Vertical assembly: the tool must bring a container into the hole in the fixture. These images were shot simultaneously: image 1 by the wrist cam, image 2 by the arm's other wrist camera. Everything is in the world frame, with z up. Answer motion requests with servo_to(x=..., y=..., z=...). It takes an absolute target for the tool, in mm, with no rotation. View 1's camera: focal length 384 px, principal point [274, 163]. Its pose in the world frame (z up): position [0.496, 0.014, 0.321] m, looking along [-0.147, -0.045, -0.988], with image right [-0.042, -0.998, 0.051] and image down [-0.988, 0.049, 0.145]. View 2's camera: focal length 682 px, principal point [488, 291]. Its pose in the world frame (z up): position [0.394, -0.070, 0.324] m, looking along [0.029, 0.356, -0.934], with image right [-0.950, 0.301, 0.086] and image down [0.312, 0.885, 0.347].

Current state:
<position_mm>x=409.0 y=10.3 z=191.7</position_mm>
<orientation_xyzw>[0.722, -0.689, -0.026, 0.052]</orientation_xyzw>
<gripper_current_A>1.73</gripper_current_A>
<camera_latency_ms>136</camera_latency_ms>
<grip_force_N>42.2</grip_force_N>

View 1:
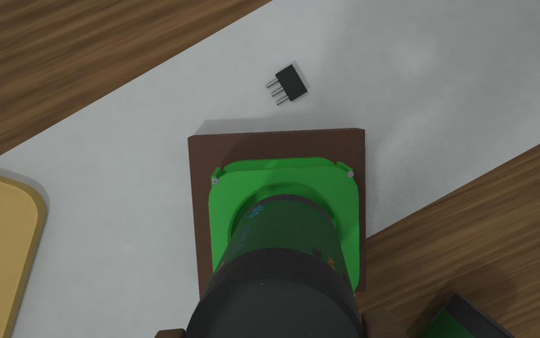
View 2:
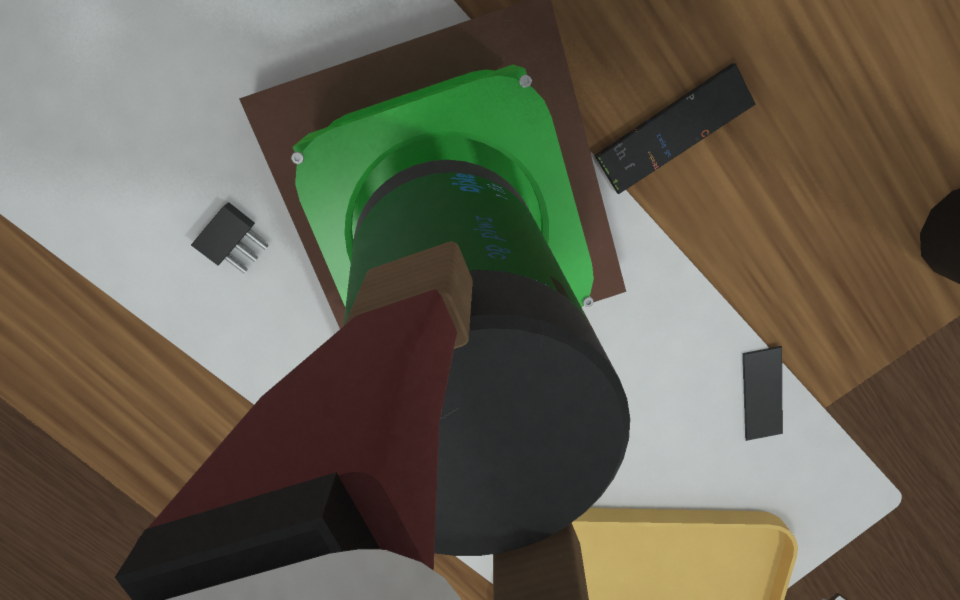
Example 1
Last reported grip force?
42.2 N
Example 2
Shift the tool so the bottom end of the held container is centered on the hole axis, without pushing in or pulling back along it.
servo_to(x=407.6, y=10.2, z=191.7)
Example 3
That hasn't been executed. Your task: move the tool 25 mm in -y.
servo_to(x=409.0, y=-14.7, z=191.7)
